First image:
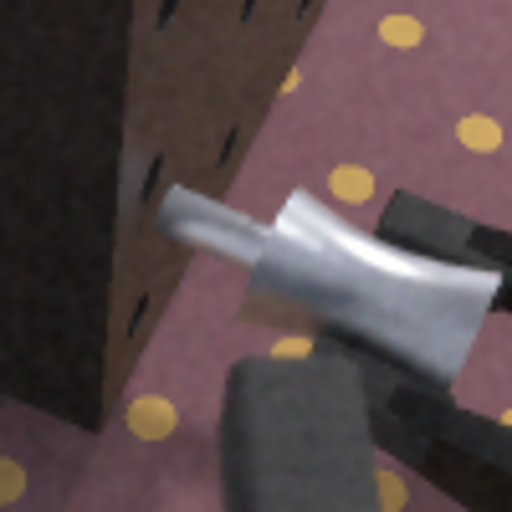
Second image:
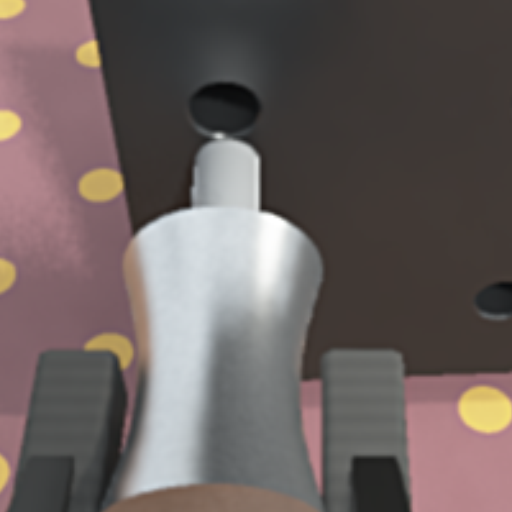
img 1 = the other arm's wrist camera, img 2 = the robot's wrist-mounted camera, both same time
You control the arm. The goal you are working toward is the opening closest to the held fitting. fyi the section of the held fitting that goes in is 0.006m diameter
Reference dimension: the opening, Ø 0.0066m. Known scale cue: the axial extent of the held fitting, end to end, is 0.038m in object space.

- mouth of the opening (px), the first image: (152,178)
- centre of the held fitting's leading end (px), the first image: (164,207)
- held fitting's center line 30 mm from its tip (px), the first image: (404,314)
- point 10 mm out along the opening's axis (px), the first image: (232,209)
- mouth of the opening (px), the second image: (224,110)
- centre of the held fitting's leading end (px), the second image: (227,160)
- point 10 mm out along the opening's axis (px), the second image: (223,188)
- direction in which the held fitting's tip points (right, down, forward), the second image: [-0.02, -0.79, 0.62]
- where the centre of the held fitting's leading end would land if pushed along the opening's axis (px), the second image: (227,147)
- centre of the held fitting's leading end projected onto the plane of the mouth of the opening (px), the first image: (150,201)

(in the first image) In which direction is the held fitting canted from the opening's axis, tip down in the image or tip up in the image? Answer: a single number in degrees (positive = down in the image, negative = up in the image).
-2.5

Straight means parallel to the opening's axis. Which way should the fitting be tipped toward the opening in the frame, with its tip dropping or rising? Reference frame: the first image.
dropping

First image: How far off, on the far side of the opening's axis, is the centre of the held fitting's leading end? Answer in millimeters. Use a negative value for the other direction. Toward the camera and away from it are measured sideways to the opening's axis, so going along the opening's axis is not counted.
3.9

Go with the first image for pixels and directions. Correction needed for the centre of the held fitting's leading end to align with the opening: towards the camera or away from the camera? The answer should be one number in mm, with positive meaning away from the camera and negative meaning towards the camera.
-3.9

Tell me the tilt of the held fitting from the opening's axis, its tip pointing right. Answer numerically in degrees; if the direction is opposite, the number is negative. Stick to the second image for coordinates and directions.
1.4
